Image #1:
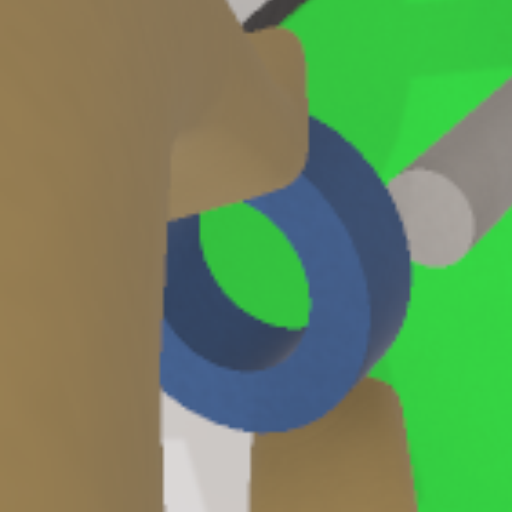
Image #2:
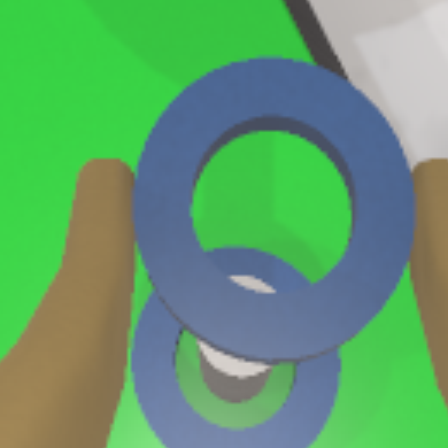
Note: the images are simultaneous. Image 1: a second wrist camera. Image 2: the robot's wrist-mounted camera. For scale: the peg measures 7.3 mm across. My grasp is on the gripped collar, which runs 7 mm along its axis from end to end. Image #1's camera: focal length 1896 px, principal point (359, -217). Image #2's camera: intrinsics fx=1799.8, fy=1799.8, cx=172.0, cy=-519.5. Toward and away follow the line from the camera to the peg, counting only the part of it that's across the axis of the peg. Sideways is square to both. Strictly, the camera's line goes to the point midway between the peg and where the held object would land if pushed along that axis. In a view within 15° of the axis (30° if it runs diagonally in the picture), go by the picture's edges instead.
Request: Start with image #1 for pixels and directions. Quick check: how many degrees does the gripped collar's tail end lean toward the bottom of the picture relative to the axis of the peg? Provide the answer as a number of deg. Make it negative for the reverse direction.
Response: 0
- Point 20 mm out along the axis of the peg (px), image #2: (245, 302)
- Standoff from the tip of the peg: 8.5 mm
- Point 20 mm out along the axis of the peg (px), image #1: (291, 344)
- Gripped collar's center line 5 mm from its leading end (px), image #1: (238, 274)
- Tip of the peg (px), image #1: (426, 218)
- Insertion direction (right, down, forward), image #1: [0.45, -0.19, 0.87]
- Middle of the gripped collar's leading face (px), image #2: (271, 214)
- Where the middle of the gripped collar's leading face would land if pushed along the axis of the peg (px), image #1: (332, 197)
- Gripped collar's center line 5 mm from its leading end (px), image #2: (273, 205)

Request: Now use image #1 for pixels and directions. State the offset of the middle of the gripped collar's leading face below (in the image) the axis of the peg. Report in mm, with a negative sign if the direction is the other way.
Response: -5.5

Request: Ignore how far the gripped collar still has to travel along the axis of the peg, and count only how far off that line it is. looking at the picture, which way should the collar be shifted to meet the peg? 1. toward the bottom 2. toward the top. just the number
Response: 1
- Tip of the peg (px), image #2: (241, 325)

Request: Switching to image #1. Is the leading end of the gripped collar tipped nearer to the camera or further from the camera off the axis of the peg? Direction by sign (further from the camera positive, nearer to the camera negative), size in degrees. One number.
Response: 0
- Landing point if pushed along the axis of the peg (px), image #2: (268, 228)
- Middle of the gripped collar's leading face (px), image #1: (275, 243)

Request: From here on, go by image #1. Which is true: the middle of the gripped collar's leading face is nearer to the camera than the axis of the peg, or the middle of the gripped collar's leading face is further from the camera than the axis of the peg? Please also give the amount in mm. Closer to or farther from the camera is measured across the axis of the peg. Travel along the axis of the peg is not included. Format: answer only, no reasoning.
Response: Further, 5.1 mm

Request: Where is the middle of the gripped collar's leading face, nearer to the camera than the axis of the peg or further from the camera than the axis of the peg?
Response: Further

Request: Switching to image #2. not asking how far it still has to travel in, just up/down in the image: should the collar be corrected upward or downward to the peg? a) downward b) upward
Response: a

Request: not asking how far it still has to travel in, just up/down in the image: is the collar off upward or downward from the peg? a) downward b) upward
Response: b

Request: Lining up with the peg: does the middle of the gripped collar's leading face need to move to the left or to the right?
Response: Left

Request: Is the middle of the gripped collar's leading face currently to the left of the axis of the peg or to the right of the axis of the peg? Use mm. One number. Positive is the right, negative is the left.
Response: 2.3
